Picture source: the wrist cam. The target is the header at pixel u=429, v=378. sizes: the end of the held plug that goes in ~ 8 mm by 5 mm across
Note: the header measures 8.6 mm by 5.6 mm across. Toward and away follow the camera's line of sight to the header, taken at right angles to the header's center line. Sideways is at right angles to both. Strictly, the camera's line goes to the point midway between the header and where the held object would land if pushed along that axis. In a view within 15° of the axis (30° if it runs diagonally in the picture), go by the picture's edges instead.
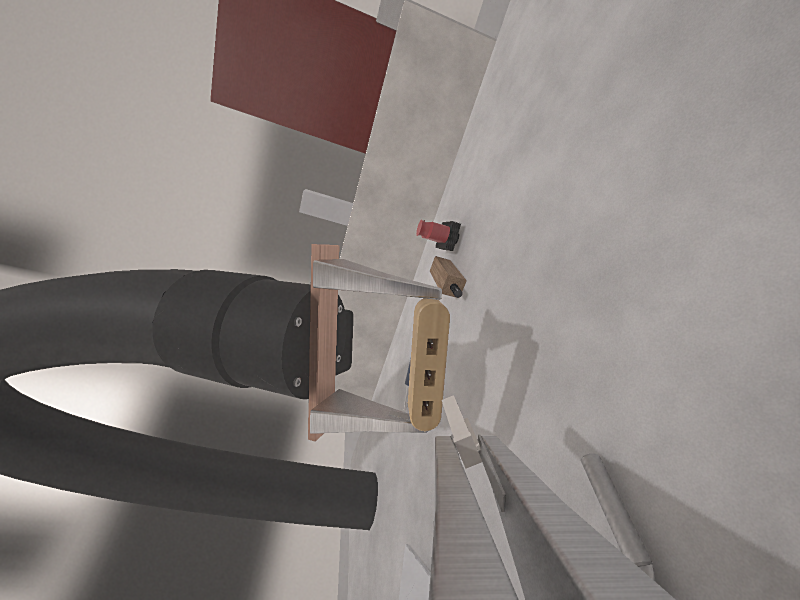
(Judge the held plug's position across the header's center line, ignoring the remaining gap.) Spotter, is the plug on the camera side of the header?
Yes

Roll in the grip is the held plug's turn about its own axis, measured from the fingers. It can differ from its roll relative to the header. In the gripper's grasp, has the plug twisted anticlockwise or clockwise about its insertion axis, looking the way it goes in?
Anticlockwise

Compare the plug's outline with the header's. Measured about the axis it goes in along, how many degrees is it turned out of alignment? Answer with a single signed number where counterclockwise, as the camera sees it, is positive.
+27 degrees

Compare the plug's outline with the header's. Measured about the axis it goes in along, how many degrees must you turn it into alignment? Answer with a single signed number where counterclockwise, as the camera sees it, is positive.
-27 degrees

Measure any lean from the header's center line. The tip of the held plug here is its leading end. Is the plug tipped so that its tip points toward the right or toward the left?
Its tip points toward the right.

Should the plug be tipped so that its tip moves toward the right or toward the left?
Its tip should move toward the left.

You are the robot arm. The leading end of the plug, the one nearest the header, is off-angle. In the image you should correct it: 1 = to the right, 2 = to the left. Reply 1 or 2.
2

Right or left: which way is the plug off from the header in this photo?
It's off to the right.
